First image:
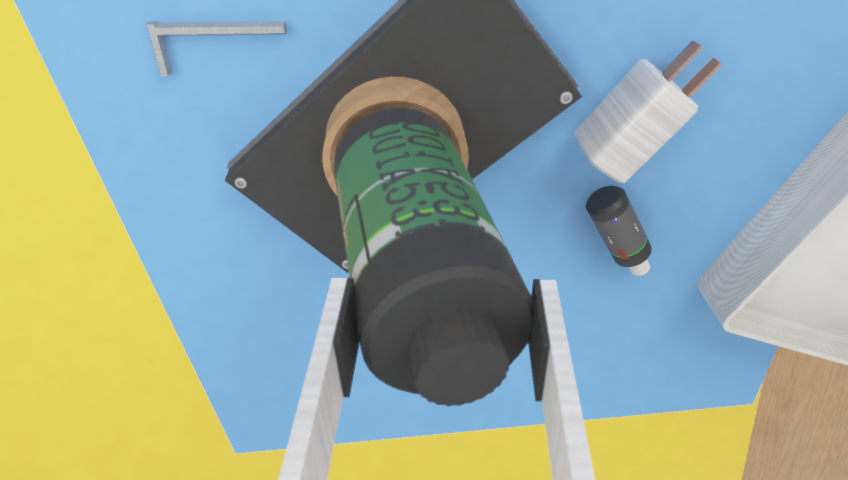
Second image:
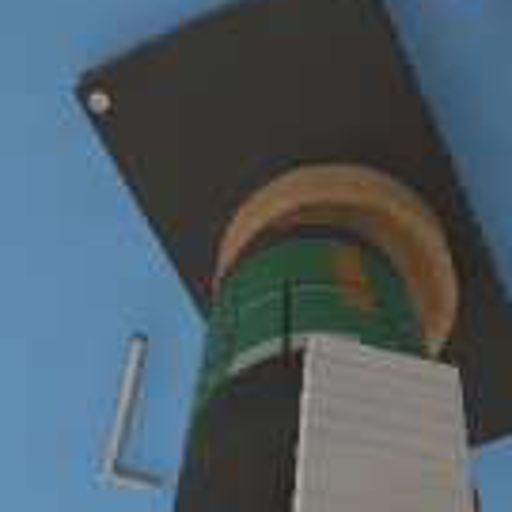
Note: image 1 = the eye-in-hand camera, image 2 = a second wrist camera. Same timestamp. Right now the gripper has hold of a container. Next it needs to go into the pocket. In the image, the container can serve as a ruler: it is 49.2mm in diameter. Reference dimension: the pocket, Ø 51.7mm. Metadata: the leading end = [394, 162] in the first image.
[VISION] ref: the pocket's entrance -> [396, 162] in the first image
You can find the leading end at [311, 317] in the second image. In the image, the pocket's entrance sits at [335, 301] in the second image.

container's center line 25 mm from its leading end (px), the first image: [405, 195]
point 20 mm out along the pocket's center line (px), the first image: [397, 187]
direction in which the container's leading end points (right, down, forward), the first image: [-0.20, -0.59, 0.78]
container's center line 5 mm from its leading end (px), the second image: [312, 325]
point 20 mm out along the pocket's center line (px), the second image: [336, 341]
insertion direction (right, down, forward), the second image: [0.02, -0.52, 0.85]
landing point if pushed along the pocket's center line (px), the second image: [311, 297]
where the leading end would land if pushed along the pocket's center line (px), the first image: [394, 149]
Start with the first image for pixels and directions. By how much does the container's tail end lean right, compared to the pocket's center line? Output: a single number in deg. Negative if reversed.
8.1
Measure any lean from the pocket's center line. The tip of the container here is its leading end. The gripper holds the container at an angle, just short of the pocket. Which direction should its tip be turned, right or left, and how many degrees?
Right, 8.1 degrees
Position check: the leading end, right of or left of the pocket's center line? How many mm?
0.6 mm left
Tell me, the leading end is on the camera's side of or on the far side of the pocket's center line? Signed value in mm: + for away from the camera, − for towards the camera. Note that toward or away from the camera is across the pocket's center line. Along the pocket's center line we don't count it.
-6.0
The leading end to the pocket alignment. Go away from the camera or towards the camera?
away
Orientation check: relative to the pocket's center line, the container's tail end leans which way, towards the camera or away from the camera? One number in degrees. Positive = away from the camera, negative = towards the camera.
-0.2
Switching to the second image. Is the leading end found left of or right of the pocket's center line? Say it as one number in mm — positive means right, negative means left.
-5.9
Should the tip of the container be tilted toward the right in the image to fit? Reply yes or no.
yes
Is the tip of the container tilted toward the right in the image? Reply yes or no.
no
